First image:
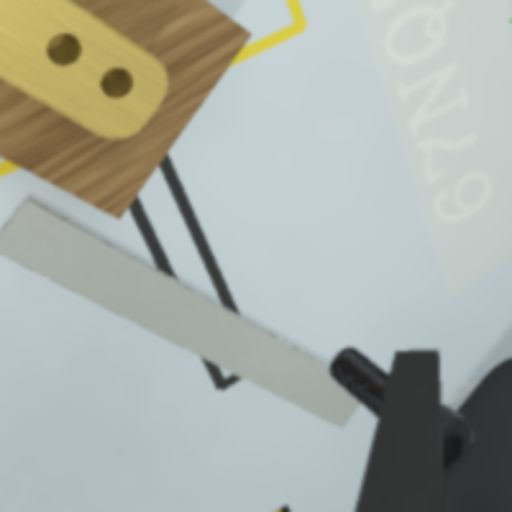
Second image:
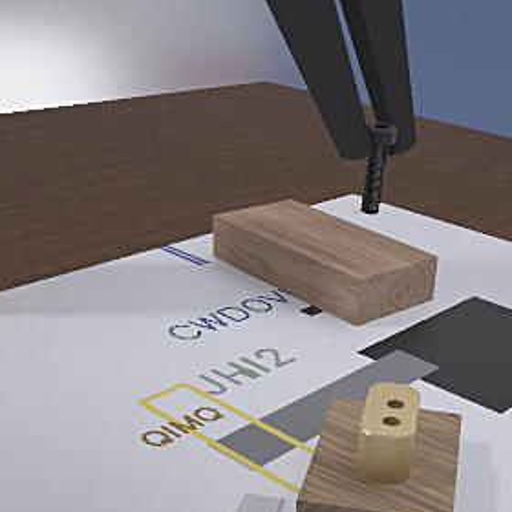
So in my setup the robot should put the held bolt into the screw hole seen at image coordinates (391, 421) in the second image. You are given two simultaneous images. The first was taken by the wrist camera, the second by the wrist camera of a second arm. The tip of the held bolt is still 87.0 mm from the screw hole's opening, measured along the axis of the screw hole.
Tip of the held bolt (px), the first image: [344, 363]
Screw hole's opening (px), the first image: [116, 82]
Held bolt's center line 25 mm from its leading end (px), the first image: [441, 444]
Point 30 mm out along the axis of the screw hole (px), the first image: [160, 123]
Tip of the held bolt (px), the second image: [369, 211]
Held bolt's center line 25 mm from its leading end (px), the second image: [380, 132]
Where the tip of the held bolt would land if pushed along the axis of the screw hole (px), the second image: [351, 449]
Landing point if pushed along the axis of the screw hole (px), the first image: [168, 176]

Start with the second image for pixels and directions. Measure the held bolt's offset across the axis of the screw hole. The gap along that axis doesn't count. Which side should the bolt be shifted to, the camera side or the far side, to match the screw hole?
The far side, 21.5 mm.

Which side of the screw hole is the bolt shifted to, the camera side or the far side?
The camera side, 21.5 mm.

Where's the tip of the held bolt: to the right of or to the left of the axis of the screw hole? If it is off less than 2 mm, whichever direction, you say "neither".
Left

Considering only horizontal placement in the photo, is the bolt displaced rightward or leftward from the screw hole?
It's displaced leftward.

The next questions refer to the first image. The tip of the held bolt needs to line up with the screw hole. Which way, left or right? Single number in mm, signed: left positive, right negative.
+9.0
